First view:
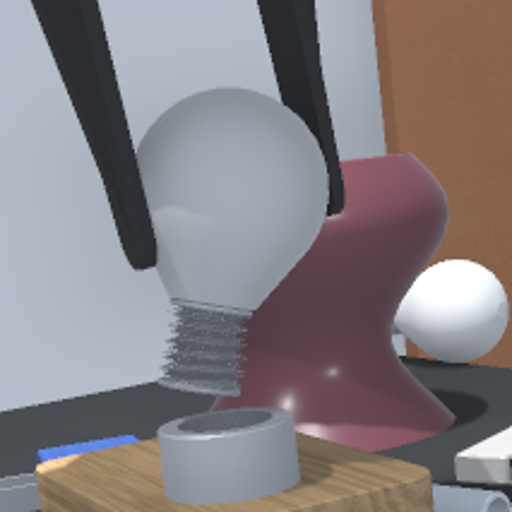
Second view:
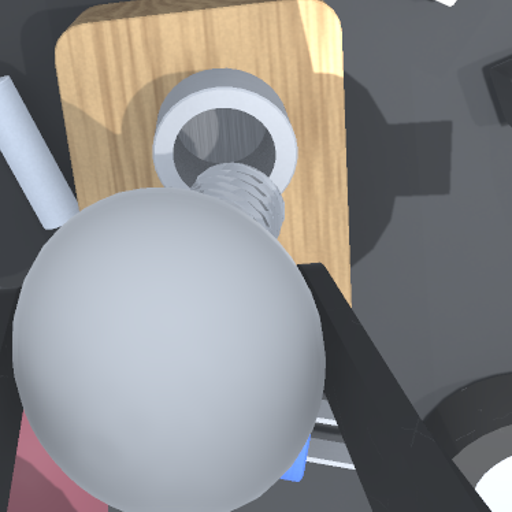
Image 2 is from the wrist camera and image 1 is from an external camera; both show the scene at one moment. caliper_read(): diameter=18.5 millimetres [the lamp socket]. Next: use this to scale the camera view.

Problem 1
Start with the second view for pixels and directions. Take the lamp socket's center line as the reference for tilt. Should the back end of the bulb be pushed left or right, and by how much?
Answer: Right, 17°
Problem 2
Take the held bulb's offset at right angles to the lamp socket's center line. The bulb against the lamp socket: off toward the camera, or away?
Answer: away
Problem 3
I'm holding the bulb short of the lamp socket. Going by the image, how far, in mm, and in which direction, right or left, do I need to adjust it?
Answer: 1.6 mm, left
